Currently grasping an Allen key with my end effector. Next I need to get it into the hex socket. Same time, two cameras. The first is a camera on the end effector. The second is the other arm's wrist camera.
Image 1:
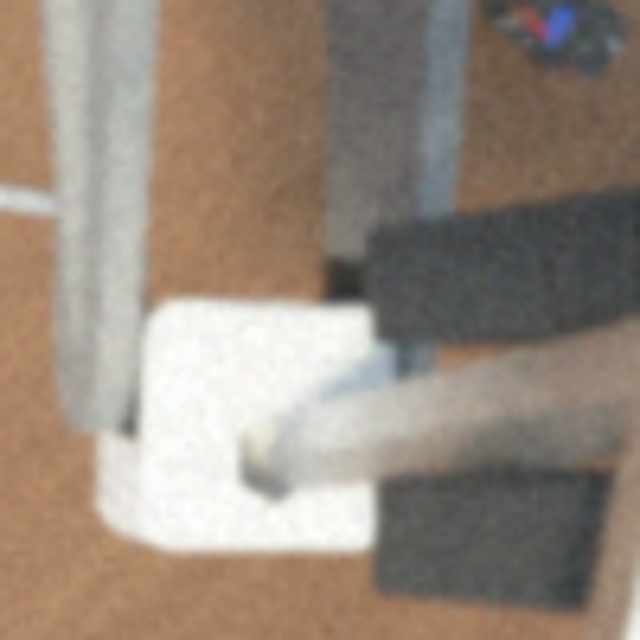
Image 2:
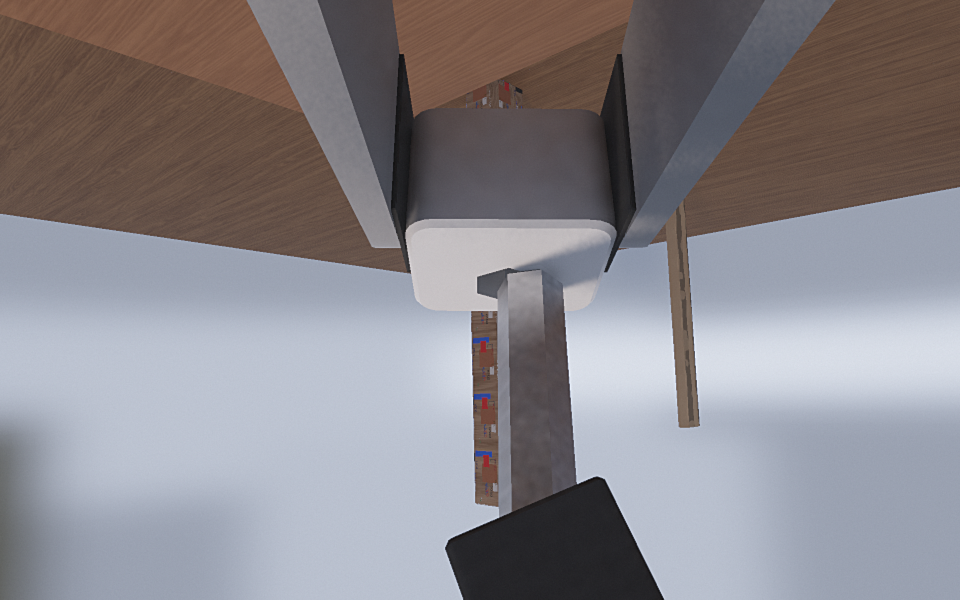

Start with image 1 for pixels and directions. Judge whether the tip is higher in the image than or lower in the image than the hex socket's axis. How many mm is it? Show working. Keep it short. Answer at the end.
Tip at [307, 448], hex socket at [276, 458]
Gap along the axis ≈ 0.4 mm
Pushed straight in, it lands at [306, 448]
Its miss has a component of 12.0 px up in the image
Scale that way ≈ 10.49 px/mm
Offset = 12.0 / 10.49 = 1.1 mm
=> Higher, 1.1 mm
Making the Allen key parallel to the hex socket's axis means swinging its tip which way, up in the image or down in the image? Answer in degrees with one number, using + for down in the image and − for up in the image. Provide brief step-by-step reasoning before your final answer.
Tip at [307, 448]
50 mm back along its center line: [587, 396]
If it were straight, that would be at [594, 465]
The difference has a component of 67.7 px up in the image
At about 15.82 px/mm, that's 67.7 / 15.82 = 4.3 mm
Its tail end leans asin(4.3 / 50) = 5° that way, so its tip points down in the image
=> -5
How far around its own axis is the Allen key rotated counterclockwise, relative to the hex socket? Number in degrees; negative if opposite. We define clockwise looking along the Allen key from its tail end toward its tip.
-16
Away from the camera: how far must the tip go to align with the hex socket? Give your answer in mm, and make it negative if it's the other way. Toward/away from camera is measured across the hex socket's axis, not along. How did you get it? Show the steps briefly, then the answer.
Image 1: tip at [307, 448], hex socket at [276, 458]
Image 2: tip at [529, 284], hex socket at [507, 285]
Let g be the gap along the axis, d the offset away from image 1's camera, and s the offset downward in image 1
s ≈ -1.1 mm
In image 1 it looks 2.9 mm out along the axis: 0.35 g + 0.94 d + 0.01 s = 2.9
In image 2 it looks 0.0 mm out along the axis: 0.87 g + 0.06 d + 0.48 s = 0.0
Solving: g = 0.4 mm, d = 2.9 mm
=> -2.9
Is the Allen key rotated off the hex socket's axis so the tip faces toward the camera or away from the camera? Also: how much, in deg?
Away, 1 degree
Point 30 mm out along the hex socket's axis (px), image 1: [414, 469]
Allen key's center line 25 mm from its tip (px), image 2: [536, 463]
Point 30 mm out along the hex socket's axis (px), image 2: [512, 510]
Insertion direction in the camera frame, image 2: [0.00, -0.88, 0.47]
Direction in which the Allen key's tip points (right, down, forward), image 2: [0.01, -0.84, 0.54]
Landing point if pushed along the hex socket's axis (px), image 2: [529, 281]
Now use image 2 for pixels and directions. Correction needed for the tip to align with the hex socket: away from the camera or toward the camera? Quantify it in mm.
Away, 0.7 mm
